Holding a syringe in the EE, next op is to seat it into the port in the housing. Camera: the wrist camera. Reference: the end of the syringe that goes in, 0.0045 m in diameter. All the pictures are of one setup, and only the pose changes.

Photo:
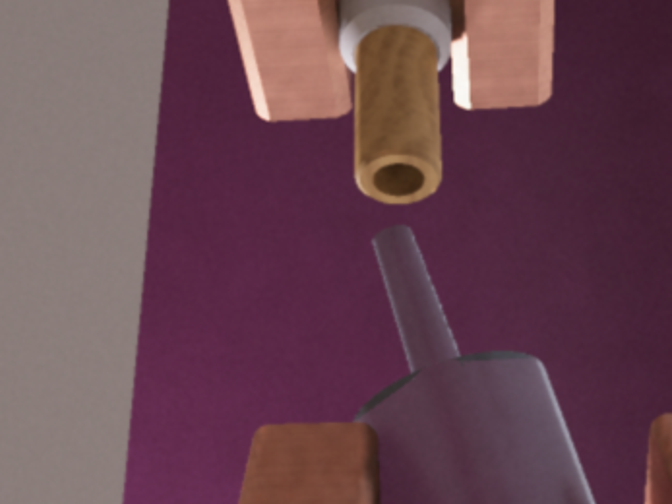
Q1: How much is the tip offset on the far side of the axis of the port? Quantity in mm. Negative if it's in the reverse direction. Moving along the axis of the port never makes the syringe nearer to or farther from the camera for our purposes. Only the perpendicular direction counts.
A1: -1.4

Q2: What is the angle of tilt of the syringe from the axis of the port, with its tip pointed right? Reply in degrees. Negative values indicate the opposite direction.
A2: -16

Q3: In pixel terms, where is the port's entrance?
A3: (398, 179)

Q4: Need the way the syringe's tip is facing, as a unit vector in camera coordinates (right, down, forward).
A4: [-0.30, -0.90, 0.33]

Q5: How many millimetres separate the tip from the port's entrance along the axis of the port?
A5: 7.5 mm

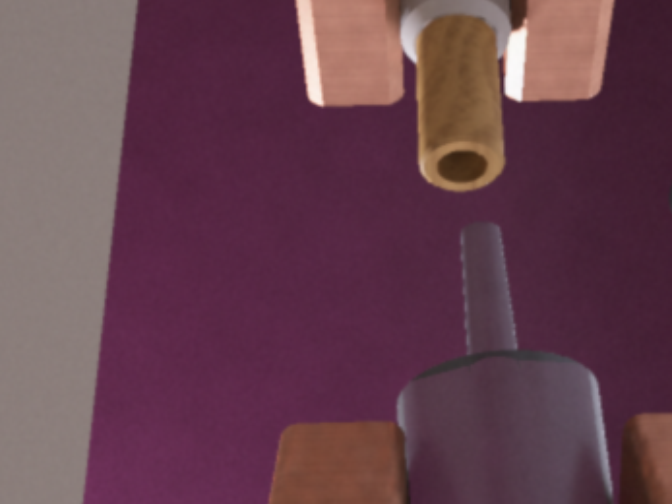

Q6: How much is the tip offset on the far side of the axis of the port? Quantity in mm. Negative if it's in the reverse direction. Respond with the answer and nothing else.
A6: -0.9

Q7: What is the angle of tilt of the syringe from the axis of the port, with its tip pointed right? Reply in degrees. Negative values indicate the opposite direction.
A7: -2

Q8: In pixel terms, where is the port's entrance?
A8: (462, 166)

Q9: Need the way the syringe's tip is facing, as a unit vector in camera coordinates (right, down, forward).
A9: [-0.07, -0.91, 0.40]

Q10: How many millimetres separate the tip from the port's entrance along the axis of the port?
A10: 8.4 mm

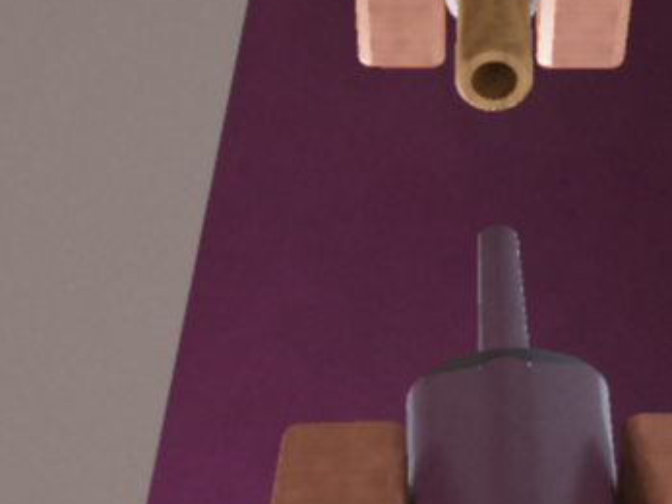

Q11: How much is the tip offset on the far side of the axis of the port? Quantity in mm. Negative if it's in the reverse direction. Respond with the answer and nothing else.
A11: -1.9

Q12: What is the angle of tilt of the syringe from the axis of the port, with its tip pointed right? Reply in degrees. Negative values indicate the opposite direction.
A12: -2

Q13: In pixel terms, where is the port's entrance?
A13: (494, 80)

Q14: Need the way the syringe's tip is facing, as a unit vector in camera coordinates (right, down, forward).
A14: [-0.03, -0.90, 0.43]

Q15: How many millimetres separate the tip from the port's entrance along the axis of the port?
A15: 25.8 mm

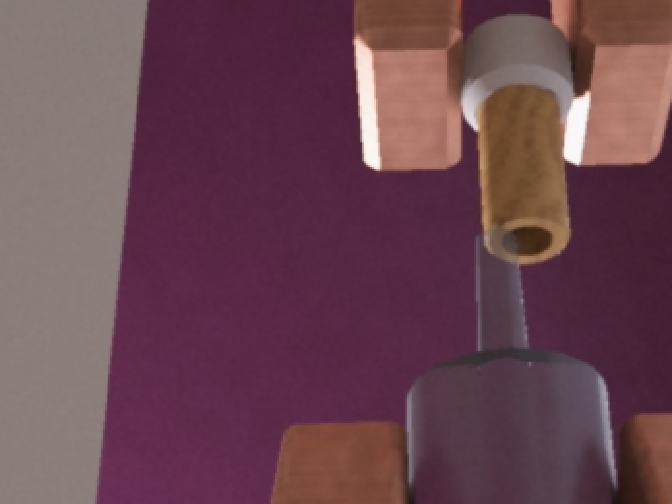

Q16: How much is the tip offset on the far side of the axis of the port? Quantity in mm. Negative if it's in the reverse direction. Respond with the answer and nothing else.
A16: -1.8

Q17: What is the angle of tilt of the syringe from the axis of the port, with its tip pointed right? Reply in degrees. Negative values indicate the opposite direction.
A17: 0

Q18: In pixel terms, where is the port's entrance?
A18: (527, 241)

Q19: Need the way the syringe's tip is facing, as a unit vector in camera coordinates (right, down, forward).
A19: [-0.03, -0.90, 0.44]

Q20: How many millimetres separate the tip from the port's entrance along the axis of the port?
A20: 0.8 mm

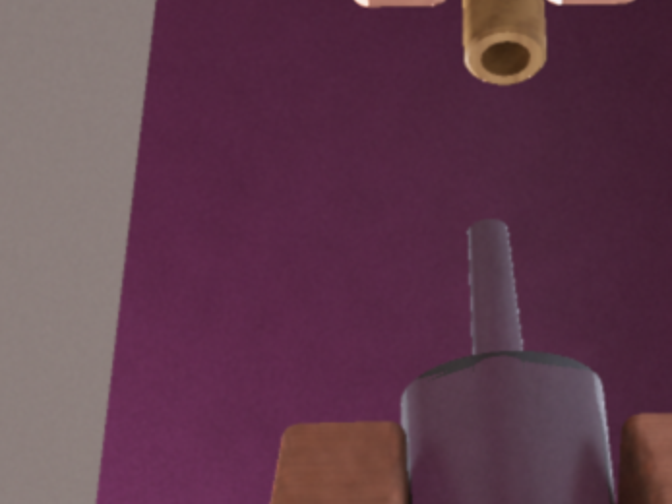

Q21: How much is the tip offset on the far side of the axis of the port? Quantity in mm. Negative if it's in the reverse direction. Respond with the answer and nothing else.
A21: -0.8

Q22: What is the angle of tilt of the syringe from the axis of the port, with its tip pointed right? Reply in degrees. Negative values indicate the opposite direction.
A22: -2

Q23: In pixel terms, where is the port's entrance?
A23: (505, 58)

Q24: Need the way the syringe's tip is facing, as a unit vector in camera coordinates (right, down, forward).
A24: [-0.05, -0.92, 0.38]

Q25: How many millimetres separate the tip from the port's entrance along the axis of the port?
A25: 20.8 mm

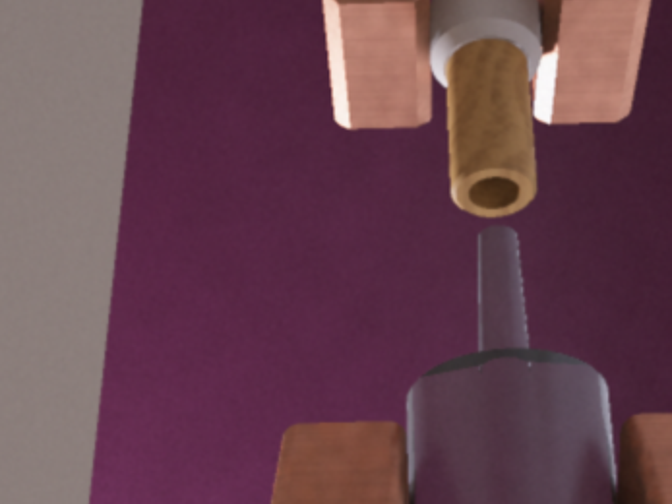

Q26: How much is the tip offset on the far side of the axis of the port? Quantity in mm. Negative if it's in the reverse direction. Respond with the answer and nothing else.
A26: 0.0

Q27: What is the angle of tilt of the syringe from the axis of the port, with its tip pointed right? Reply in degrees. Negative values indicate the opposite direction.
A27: 0

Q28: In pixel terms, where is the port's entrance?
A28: (494, 193)

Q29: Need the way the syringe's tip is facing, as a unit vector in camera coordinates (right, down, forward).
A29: [-0.03, -0.90, 0.43]

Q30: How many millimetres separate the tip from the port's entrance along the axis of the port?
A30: 5.0 mm

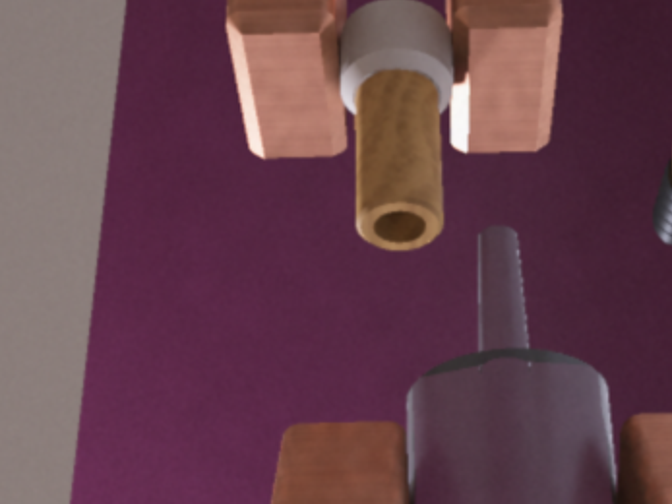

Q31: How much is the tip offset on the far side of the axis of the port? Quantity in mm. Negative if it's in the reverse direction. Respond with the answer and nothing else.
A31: 0.7

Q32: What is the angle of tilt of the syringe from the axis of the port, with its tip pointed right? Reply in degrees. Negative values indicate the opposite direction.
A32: 0

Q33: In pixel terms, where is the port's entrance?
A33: (399, 227)

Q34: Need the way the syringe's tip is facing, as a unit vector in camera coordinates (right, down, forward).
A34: [-0.03, -0.90, 0.43]

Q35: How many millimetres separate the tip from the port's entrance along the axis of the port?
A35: 1.1 mm
